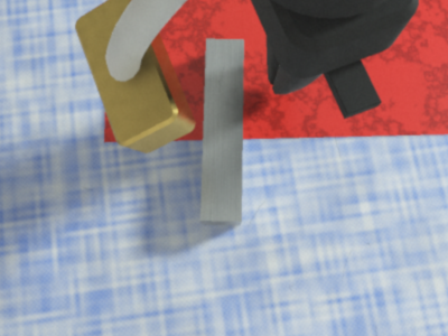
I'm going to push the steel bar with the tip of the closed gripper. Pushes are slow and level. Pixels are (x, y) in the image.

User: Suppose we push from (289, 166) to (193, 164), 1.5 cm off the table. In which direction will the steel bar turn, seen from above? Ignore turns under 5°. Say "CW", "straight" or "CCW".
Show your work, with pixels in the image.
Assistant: In the image, it goes mostly left.
The center of mass is at (223, 131).
The push's line passes below the center of mass.
Pushing left, below the center of mass, turns it clockwise.
Answer: CW
